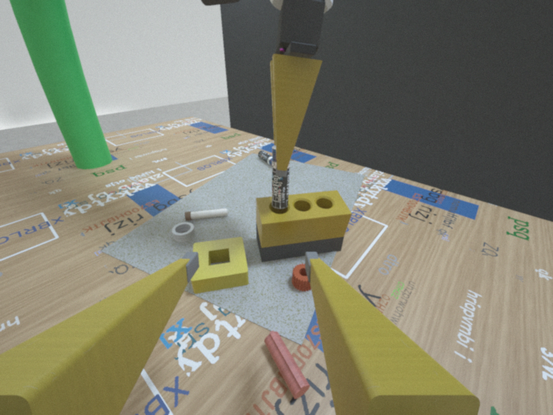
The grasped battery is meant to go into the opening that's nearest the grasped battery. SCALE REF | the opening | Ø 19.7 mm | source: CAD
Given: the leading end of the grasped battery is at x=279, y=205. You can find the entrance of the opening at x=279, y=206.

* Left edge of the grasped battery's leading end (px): x=271, y=205
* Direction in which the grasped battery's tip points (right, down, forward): [-0.02, 0.91, 0.42]
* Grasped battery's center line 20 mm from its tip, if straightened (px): x=281, y=191
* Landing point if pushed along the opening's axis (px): x=279, y=207
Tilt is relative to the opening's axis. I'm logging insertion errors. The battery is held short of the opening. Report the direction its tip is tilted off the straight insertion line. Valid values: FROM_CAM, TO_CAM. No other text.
TO_CAM
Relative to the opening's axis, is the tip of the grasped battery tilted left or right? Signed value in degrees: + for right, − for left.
+2.8
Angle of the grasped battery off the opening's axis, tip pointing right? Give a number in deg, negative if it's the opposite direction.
+2.8
